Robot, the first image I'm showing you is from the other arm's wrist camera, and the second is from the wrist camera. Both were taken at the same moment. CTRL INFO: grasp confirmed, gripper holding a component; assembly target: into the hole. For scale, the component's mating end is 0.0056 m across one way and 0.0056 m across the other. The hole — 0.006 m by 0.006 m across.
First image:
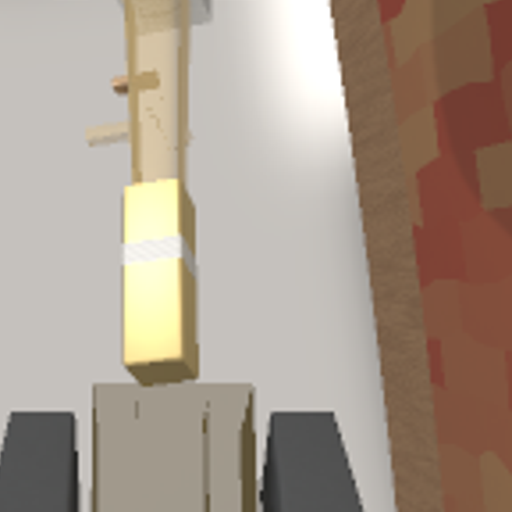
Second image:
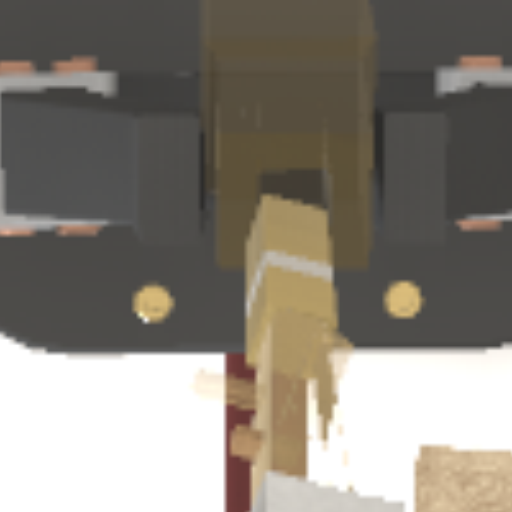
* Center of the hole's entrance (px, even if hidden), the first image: x=170, y=410
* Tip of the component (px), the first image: x=161, y=373
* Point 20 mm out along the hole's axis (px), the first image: x=168, y=211
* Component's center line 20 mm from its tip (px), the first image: x=159, y=177
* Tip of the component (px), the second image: x=285, y=228
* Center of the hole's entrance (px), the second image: x=294, y=202
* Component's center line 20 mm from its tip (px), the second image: x=292, y=359
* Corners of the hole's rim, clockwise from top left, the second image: x=258, y=171, x=330, y=170, x=329, y=232, x=259, y=233
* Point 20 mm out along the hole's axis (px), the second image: x=302, y=326
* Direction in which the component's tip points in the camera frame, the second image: [-0.03, -0.61, 0.79]
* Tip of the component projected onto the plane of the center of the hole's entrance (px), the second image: x=284, y=210
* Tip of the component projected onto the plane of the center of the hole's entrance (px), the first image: x=161, y=407

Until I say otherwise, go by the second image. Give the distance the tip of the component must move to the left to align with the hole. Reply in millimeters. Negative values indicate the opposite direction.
-1

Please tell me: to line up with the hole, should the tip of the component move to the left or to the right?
Right

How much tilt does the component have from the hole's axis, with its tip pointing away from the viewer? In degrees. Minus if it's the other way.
0

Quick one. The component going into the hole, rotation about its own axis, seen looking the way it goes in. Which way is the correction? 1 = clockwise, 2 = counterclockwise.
2

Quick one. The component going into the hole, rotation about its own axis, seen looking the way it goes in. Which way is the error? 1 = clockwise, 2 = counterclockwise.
1

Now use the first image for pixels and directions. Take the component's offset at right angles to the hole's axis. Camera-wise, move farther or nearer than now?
Farther

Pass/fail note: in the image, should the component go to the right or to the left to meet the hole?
To the right

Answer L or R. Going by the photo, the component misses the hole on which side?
L
